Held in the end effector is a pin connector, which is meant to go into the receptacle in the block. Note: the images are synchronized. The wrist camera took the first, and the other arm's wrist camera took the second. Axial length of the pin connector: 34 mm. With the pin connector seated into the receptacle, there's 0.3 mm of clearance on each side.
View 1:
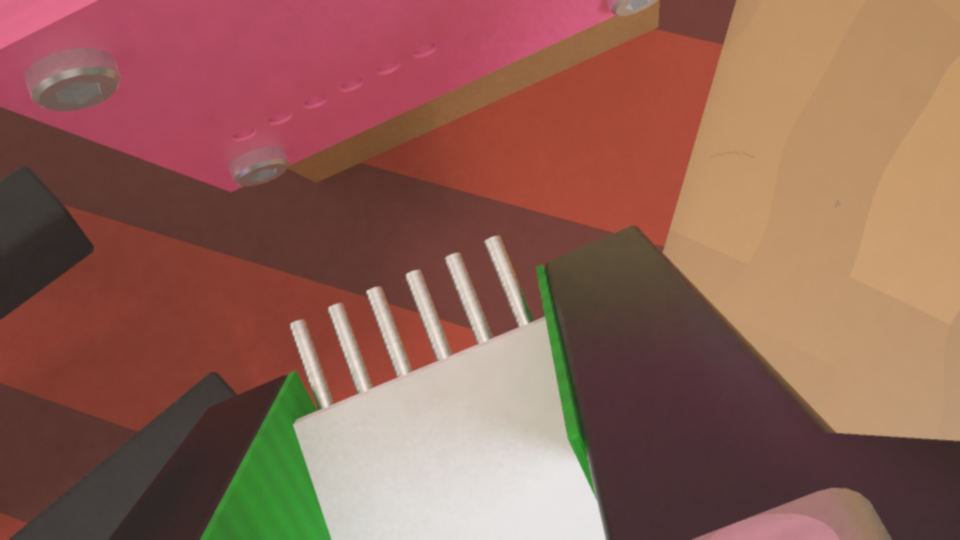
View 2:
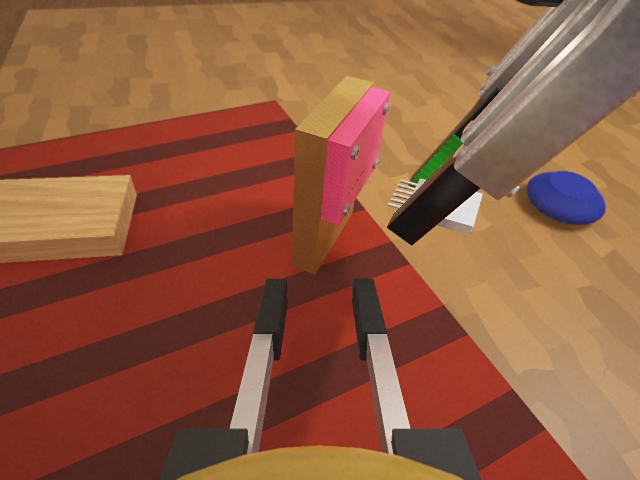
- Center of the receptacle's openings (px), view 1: (333, 93)
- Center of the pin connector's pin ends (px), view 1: (393, 281)
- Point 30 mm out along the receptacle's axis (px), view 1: (463, 420)
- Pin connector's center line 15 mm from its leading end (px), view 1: (458, 457)
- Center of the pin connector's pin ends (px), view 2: (394, 192)
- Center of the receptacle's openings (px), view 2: (355, 183)
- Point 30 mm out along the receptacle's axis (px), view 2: (422, 204)
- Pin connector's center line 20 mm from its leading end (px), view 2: (441, 204)
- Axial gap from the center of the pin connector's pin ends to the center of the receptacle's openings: 17.5 mm
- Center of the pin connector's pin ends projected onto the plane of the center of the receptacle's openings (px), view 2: (356, 179)
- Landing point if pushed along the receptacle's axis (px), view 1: (317, 89)
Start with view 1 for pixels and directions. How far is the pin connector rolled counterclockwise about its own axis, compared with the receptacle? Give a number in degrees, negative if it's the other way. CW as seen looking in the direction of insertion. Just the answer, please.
0
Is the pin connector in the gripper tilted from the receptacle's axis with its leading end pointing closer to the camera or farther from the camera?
Farther
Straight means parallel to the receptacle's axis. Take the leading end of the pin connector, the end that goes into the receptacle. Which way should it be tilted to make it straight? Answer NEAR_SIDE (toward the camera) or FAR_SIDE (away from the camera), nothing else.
NEAR_SIDE
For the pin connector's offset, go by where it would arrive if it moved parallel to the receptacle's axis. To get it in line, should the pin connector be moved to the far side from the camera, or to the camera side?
To the far side from the camera, 2.2 mm.
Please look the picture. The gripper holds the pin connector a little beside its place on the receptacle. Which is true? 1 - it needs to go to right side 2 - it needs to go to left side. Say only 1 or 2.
1
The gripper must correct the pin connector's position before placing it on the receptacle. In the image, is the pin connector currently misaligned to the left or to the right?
To the left
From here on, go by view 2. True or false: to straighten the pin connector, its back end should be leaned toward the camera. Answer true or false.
false
